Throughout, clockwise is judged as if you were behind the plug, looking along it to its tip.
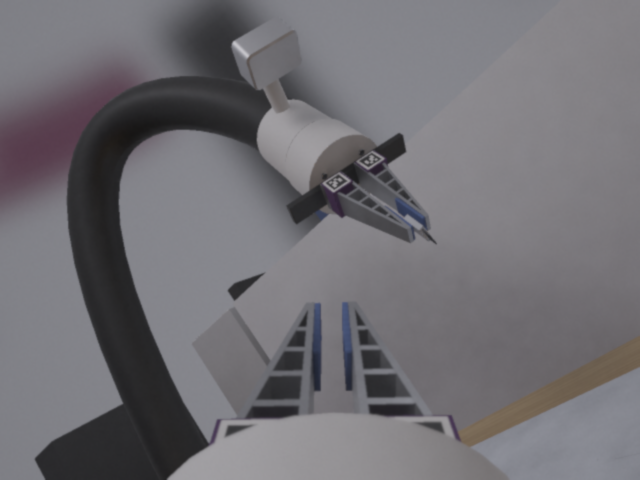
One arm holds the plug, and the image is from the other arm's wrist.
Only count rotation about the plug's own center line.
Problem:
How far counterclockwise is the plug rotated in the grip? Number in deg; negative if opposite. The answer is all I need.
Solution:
-19

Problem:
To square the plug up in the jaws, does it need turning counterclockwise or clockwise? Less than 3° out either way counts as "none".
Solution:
counterclockwise
